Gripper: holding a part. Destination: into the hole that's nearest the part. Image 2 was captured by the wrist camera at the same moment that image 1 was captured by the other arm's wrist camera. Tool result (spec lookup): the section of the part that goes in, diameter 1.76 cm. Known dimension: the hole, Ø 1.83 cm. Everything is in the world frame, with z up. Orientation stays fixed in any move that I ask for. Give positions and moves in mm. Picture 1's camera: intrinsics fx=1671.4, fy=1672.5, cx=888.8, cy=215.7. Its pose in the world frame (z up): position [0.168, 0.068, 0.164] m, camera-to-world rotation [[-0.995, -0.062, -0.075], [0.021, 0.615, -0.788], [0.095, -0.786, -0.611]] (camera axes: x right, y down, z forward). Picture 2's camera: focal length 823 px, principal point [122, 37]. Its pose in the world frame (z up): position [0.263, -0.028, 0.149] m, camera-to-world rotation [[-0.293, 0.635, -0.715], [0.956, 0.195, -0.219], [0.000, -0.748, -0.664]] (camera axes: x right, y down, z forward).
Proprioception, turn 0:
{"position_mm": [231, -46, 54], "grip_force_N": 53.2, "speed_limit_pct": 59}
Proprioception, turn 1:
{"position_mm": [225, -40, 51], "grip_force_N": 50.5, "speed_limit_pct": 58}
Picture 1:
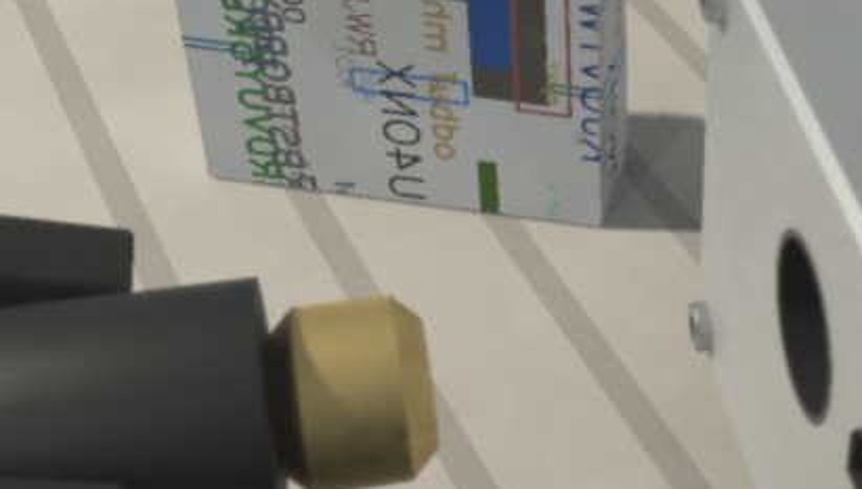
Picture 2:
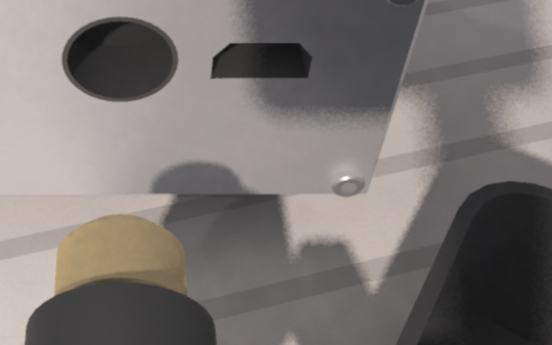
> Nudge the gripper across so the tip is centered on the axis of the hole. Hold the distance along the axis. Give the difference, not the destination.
[0, 0, 0]
